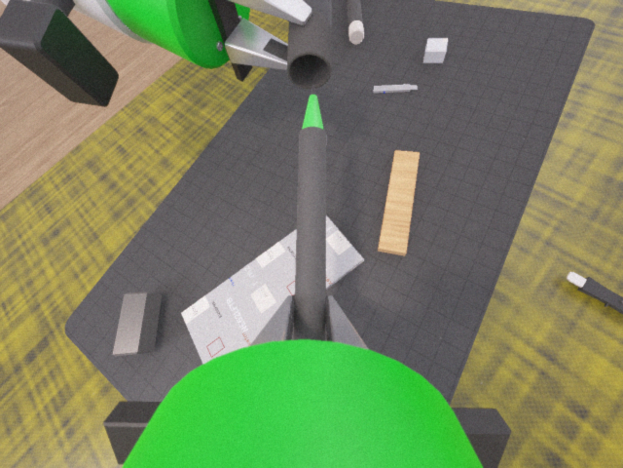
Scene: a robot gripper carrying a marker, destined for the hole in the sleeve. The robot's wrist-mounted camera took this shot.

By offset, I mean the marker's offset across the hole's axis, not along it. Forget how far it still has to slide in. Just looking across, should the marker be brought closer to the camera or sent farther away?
closer
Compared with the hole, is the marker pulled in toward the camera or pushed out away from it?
Pushed out
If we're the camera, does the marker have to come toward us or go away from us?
toward us
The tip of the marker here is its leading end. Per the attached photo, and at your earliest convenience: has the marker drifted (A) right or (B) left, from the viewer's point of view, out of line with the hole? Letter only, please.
A
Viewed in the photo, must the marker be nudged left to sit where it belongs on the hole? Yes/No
Yes
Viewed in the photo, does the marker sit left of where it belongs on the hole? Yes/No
No
